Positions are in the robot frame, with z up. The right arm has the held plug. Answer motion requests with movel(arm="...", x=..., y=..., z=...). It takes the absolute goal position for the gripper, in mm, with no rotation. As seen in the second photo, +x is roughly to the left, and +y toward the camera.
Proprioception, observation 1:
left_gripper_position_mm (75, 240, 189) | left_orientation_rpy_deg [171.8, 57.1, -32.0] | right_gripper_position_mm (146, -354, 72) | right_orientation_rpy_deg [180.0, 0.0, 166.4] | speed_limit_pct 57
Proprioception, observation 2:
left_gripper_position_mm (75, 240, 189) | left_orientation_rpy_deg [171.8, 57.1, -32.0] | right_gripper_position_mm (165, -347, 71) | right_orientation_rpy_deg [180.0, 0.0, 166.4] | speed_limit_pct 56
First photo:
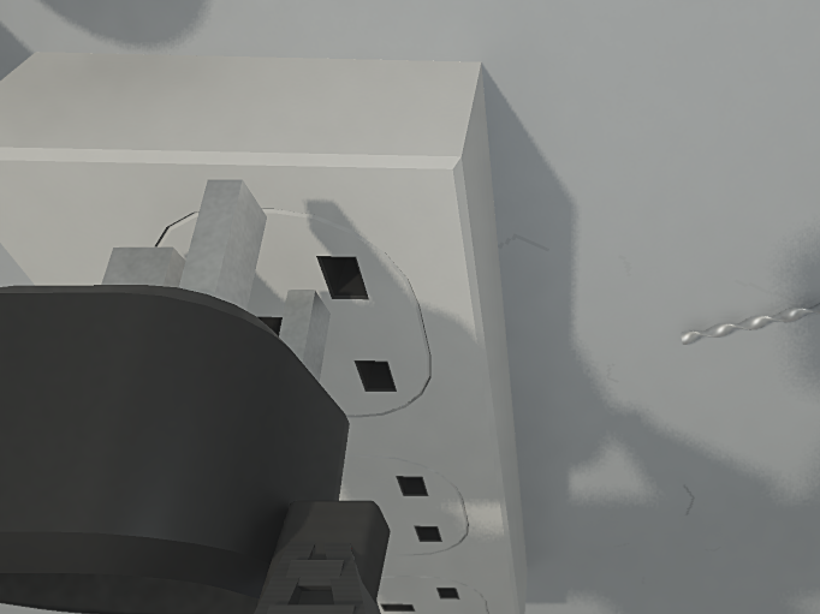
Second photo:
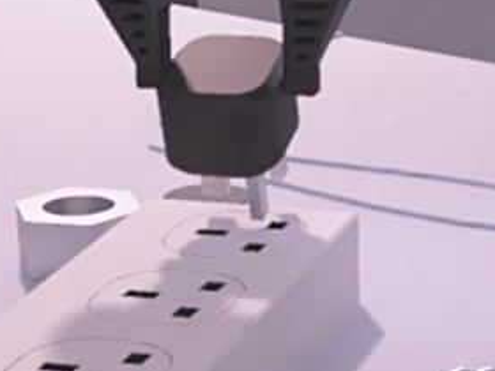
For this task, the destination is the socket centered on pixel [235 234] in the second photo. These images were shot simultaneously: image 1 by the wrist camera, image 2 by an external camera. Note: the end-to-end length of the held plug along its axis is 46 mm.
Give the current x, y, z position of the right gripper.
(165, -347, 71)
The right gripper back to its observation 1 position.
movel(arm="right", x=146, y=-354, z=72)
